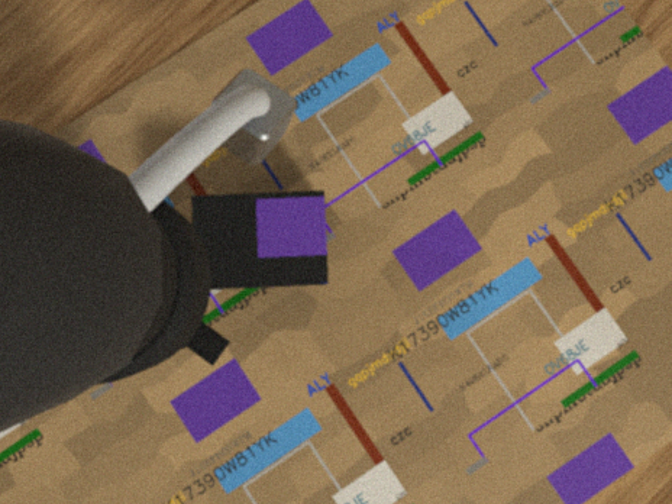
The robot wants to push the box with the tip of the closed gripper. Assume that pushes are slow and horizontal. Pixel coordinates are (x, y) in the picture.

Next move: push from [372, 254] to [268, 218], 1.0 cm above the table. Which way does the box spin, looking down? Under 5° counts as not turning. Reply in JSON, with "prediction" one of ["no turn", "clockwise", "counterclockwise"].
{"prediction": "counterclockwise"}
